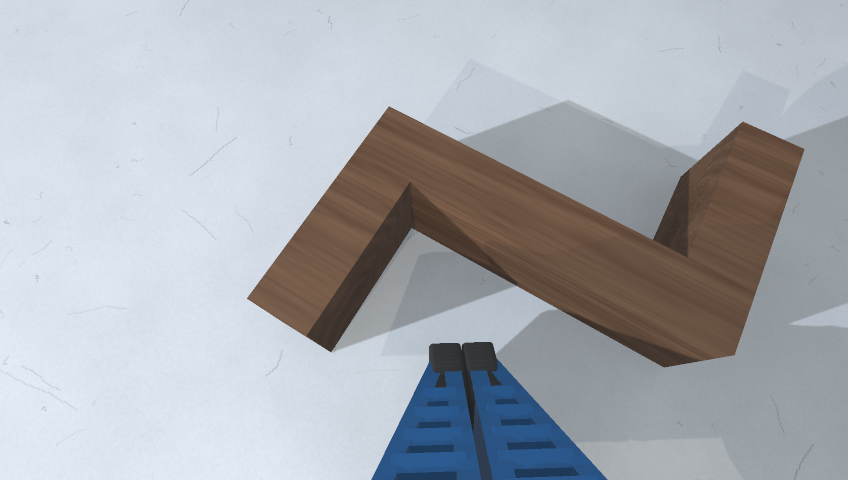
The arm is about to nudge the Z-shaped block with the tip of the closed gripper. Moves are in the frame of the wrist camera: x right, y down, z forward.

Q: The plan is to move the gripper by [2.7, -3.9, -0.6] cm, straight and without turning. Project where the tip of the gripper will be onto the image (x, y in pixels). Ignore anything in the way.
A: [584, 203]

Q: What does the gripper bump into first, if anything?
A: The Z-shaped block
